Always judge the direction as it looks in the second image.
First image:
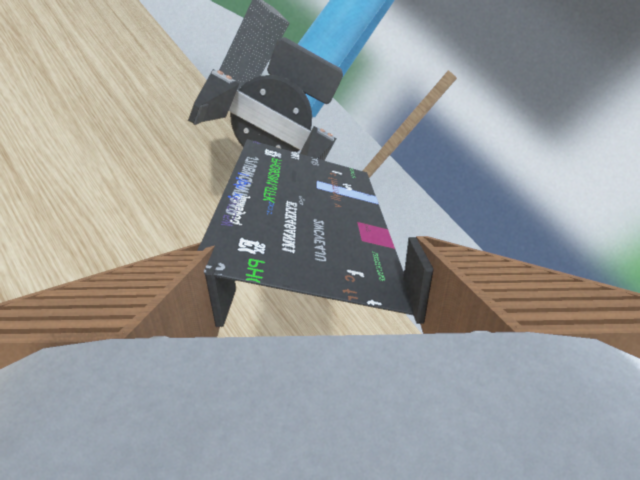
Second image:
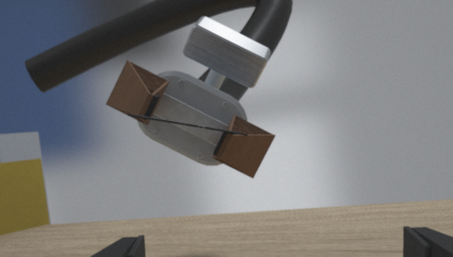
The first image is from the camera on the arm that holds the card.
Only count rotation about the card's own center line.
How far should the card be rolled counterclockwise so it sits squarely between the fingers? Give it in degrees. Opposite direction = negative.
-17
